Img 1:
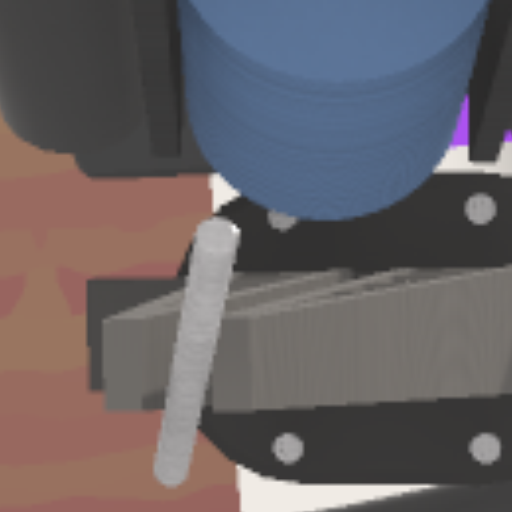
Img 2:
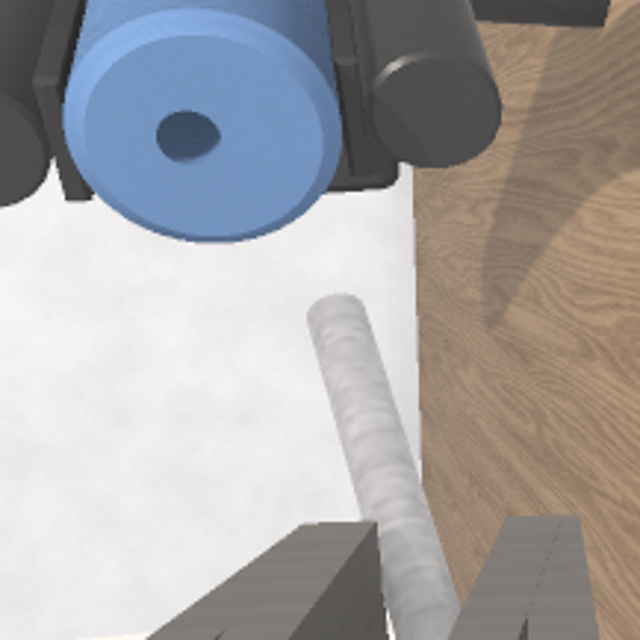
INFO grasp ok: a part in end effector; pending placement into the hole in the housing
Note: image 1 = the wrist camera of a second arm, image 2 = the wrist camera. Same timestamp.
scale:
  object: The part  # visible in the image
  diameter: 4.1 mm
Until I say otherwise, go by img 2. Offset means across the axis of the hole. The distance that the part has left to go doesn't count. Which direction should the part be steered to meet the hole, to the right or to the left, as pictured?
It should be steered to the left.

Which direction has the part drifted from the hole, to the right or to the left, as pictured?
It has drifted to the right.

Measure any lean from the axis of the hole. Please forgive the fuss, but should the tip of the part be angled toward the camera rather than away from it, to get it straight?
No

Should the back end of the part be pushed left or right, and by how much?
Left, 9°
